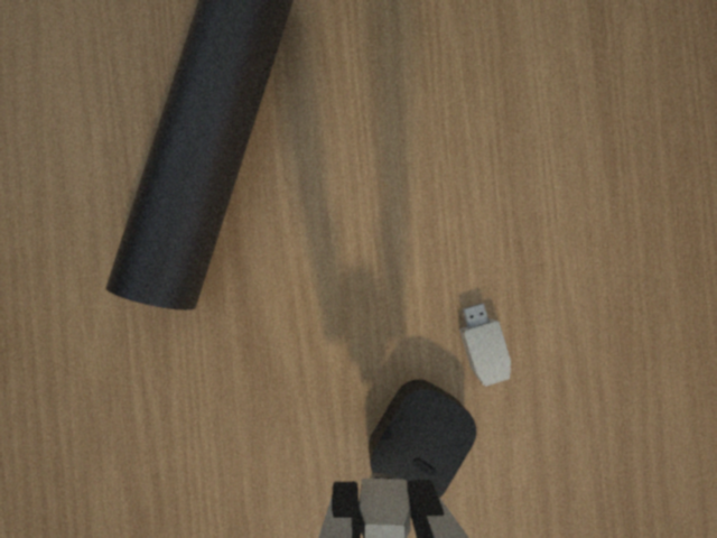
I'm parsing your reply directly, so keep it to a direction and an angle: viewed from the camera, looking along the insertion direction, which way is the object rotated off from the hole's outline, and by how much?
counterclockwise 32°
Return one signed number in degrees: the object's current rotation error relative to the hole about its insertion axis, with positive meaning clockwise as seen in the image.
-32
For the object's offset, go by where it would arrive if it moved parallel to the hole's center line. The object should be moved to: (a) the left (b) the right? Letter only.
b
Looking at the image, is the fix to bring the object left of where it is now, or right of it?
The fix is to bring it right.
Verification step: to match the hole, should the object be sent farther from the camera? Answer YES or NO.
YES
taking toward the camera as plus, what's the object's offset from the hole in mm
+5 mm
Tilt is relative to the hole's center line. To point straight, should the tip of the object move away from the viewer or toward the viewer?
toward
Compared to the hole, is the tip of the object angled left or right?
Right.
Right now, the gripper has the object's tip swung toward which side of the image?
Right
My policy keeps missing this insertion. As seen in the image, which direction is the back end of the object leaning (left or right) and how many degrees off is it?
Left, 4 degrees
